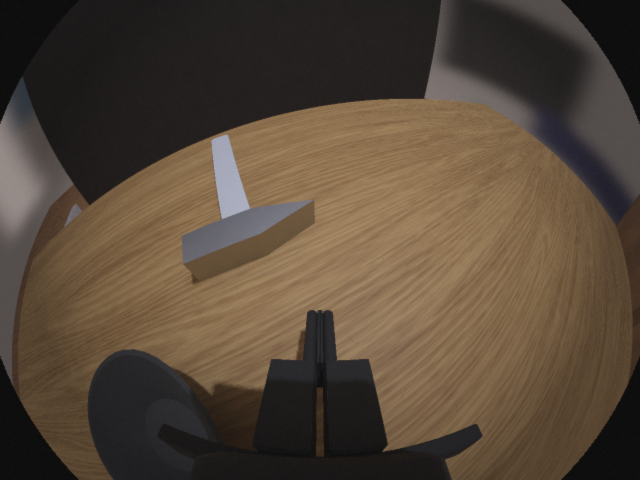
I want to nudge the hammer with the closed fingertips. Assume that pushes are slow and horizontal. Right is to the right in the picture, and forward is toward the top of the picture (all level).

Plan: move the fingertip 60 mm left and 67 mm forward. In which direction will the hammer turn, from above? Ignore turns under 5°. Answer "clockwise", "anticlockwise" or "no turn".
no turn

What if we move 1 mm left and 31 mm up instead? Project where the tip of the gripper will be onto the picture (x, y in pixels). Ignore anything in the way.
[316, 305]

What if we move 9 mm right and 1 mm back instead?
[336, 326]

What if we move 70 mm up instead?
[320, 247]

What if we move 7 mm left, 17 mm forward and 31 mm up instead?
[304, 267]

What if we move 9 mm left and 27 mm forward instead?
[303, 277]

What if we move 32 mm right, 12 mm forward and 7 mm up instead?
[381, 296]

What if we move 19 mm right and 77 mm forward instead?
[346, 213]
